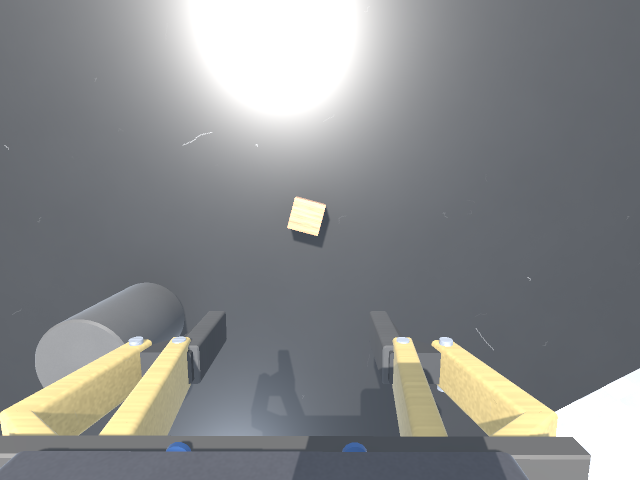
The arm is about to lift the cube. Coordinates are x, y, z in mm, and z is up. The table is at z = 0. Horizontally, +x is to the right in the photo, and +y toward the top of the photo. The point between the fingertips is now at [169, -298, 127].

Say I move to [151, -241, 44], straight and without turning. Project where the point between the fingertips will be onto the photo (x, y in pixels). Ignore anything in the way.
[278, 194]

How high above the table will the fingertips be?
44 mm

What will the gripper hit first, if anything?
Nothing

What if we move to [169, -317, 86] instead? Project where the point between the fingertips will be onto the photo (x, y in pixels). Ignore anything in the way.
[302, 330]

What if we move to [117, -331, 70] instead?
[221, 340]

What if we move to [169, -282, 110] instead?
[299, 282]

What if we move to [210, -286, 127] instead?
[389, 301]

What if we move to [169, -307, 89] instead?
[302, 316]

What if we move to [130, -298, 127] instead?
[210, 325]

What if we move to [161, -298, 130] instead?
[278, 328]

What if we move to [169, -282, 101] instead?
[300, 278]
